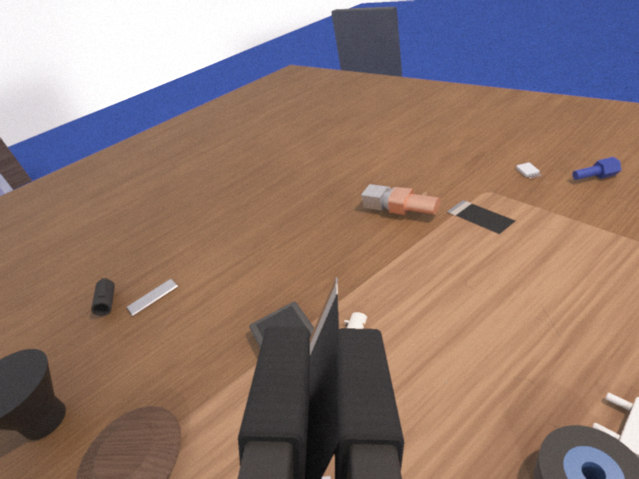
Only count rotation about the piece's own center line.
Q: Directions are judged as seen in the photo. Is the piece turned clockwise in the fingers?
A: Yes

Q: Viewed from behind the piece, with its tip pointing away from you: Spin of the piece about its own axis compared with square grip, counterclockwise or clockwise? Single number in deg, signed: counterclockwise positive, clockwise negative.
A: -19

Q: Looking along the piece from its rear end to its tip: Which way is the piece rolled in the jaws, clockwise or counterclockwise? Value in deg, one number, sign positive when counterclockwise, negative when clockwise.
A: -19

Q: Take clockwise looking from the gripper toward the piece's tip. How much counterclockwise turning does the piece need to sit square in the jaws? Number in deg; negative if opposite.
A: 19
